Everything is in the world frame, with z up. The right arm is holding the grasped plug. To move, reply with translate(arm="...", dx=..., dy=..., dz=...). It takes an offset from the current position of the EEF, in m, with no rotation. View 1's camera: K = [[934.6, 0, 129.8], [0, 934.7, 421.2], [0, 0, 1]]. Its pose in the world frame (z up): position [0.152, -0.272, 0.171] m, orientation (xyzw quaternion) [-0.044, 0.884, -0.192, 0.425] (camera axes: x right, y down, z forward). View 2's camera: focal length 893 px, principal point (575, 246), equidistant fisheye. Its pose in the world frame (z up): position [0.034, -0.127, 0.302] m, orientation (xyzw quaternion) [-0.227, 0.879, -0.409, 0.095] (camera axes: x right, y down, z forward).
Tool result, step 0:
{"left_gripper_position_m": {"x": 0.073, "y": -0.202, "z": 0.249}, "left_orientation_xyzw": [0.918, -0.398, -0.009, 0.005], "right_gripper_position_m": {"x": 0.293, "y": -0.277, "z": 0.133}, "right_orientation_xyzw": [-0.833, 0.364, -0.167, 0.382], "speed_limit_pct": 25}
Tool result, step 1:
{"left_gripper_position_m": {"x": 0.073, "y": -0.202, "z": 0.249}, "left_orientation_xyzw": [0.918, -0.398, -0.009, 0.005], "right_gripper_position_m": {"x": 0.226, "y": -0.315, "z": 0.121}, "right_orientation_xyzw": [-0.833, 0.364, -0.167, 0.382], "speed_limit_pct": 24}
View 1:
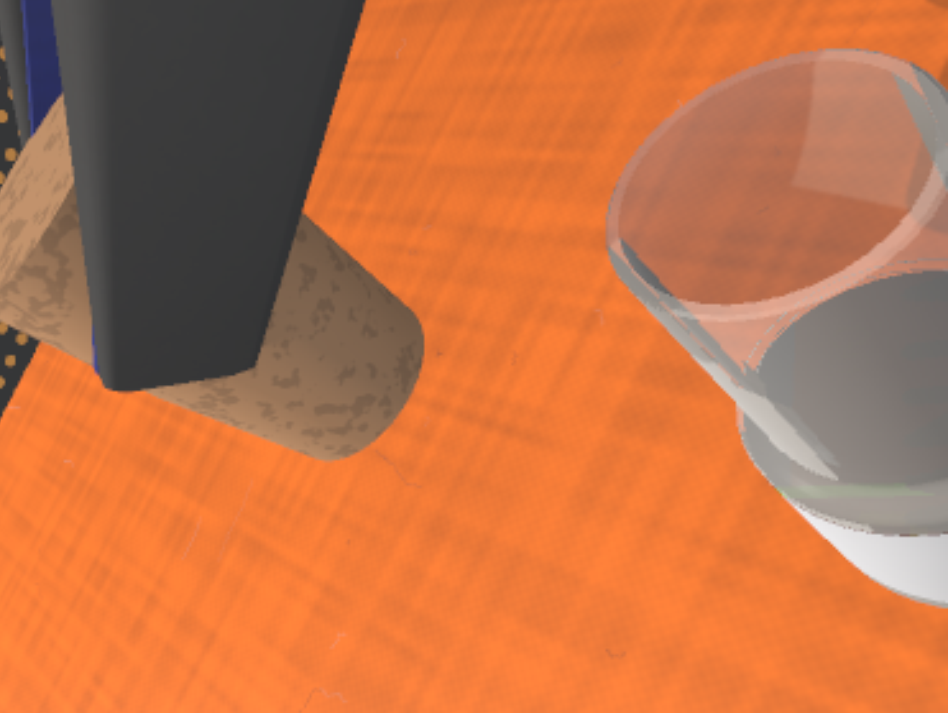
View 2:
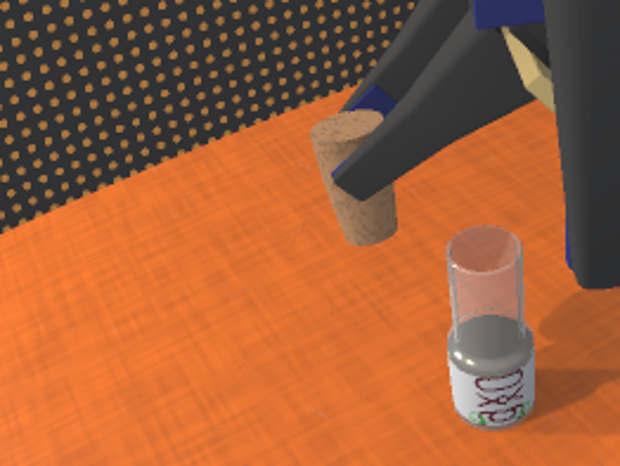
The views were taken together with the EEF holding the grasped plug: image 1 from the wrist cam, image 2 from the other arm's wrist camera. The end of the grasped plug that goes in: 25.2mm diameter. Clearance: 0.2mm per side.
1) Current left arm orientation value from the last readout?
[0.918, -0.398, -0.009, 0.005]
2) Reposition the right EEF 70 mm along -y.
translate(arm="right", dx=0.000, dy=-0.070, dz=0.000)
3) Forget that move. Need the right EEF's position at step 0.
{"x": 0.293, "y": -0.277, "z": 0.133}
